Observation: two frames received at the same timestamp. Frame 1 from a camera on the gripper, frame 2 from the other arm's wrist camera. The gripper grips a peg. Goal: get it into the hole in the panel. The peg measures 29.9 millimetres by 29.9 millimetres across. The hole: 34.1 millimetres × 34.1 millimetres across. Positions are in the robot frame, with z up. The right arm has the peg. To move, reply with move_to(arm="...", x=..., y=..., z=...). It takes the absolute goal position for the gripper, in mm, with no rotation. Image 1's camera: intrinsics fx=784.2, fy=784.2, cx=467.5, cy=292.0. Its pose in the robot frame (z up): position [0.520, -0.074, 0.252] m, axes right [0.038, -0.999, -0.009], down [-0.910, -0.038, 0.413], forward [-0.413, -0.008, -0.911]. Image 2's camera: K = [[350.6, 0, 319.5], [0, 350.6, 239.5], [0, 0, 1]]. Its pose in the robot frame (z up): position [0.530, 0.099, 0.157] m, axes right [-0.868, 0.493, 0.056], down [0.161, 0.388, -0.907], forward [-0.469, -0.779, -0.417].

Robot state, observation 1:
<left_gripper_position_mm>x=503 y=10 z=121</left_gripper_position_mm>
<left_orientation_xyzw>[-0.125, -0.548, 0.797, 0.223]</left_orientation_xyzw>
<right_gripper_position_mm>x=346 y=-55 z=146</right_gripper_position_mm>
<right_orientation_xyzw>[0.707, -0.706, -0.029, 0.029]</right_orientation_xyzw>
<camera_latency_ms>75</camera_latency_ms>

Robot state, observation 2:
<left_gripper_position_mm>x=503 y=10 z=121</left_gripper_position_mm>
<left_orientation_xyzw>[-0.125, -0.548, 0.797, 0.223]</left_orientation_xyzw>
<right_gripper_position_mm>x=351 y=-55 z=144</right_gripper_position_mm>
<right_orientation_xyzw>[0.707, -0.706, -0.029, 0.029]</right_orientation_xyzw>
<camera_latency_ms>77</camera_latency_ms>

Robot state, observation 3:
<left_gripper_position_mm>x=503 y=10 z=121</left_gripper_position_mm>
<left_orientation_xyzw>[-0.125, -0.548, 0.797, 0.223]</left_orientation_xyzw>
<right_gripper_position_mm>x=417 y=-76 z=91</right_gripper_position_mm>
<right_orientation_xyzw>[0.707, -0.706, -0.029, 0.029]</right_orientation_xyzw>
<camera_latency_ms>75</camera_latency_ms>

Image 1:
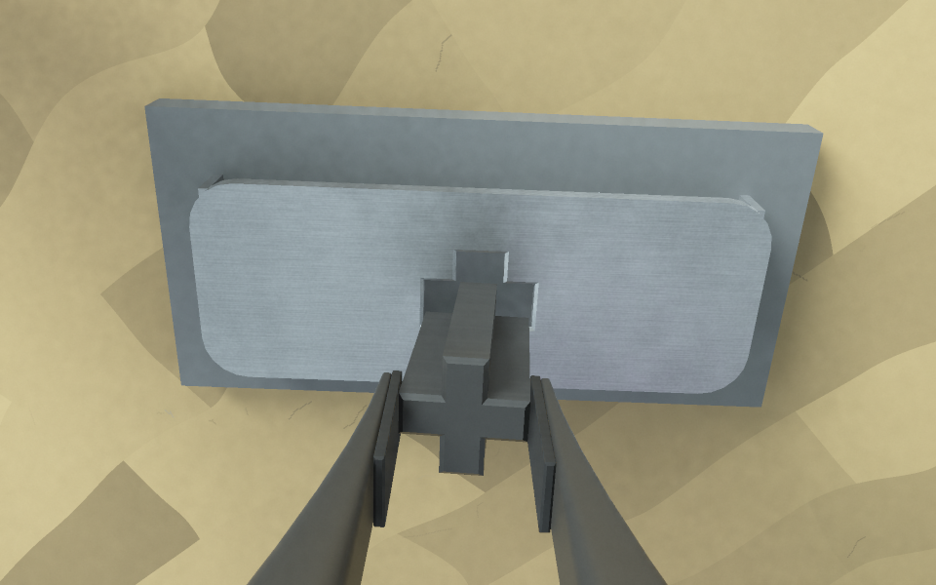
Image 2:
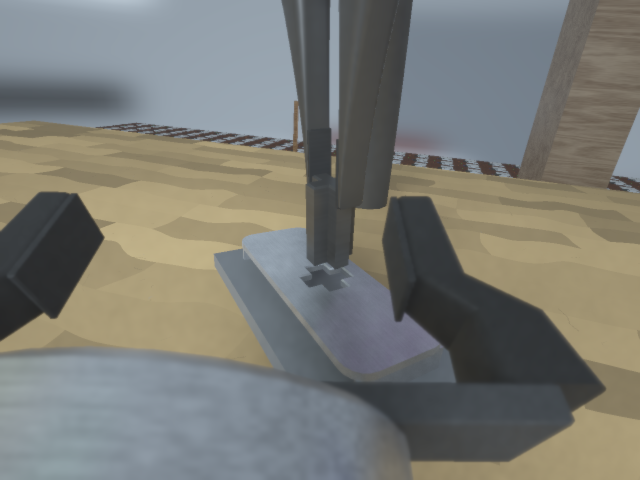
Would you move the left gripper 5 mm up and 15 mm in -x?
move_to(arm="left", x=488, y=10, z=126)
